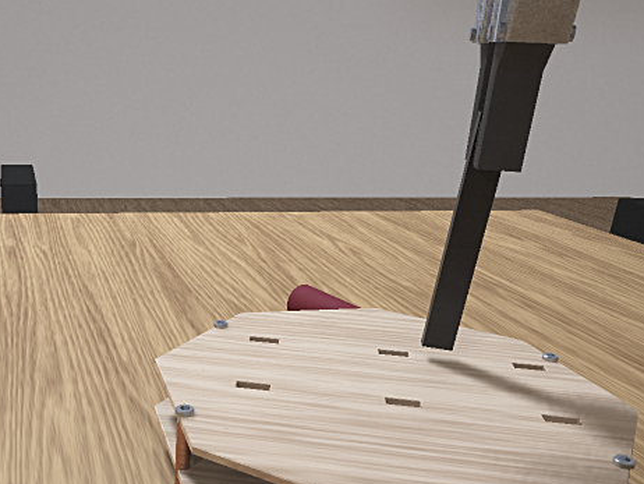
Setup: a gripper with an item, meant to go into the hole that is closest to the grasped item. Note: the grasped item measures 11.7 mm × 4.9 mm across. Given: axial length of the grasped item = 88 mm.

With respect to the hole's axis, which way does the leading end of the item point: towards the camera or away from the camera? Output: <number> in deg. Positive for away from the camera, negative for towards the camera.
2

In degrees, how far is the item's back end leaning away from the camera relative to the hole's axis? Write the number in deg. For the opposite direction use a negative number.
-2

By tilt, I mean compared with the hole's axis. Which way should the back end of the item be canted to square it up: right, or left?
It should be canted left.

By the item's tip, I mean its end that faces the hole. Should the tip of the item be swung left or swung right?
It should be swung right.

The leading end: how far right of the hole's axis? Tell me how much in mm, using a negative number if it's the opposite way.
15.6

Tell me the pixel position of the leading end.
[436, 346]

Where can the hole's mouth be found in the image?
[393, 352]

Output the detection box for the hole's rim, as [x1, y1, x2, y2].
[378, 349, 409, 356]

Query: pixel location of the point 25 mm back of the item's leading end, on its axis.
[452, 286]

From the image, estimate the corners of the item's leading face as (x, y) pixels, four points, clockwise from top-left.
[420, 341], [450, 345], [452, 351], [422, 346]

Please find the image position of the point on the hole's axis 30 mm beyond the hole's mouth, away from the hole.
[405, 280]

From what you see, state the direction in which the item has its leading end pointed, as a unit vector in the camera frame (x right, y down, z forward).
[-0.10, 0.90, 0.43]

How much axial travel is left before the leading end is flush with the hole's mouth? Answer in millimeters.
5.1 mm

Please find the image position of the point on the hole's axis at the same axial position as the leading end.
[395, 340]

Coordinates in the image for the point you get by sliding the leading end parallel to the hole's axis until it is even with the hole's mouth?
[434, 358]
